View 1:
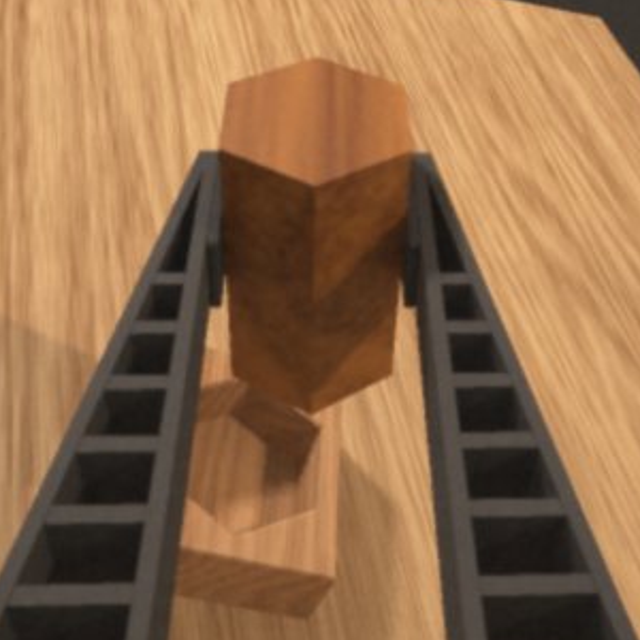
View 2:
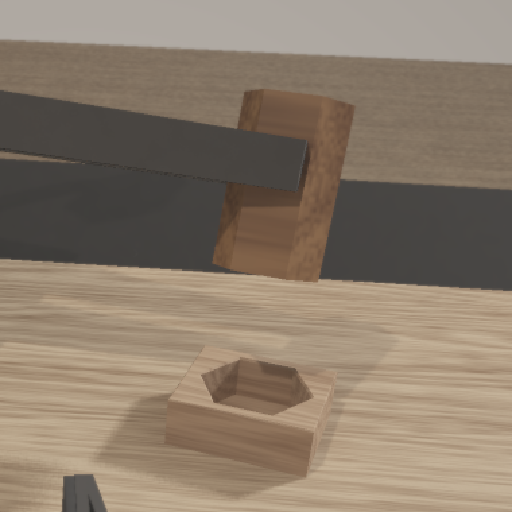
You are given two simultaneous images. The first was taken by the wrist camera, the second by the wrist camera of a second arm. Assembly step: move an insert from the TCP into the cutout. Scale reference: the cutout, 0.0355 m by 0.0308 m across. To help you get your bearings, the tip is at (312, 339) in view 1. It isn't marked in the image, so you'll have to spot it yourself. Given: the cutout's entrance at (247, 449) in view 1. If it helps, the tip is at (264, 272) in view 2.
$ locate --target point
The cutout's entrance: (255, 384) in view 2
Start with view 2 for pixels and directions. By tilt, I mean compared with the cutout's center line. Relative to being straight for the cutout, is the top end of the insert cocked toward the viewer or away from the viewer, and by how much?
Away from the viewer, 18.8°
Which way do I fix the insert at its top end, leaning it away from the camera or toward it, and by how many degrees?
Toward the camera, 18.8°
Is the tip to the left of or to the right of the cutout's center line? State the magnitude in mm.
Left, 1.6 mm
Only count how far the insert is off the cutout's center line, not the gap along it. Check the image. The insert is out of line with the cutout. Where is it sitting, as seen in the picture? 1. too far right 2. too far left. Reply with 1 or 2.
2
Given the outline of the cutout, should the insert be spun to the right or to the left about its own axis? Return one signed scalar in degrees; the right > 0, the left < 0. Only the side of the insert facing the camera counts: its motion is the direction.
-2.2
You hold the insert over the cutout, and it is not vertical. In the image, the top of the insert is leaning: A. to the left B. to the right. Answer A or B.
B
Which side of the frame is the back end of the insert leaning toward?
Right
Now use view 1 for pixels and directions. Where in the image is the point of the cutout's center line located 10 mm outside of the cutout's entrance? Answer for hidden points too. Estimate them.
(262, 420)
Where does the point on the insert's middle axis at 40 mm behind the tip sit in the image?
(315, 164)
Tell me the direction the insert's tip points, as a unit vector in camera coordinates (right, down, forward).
[-0.05, 0.82, 0.57]
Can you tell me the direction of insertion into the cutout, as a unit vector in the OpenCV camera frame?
[-0.38, 0.75, 0.54]
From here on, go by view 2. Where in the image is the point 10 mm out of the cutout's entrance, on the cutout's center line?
(258, 356)
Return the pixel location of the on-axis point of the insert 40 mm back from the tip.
(292, 132)
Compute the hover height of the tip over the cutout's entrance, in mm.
37.7 mm
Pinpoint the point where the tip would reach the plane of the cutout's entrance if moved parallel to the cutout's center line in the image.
(250, 384)
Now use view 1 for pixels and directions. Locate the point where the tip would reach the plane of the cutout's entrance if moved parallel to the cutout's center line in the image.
(247, 456)
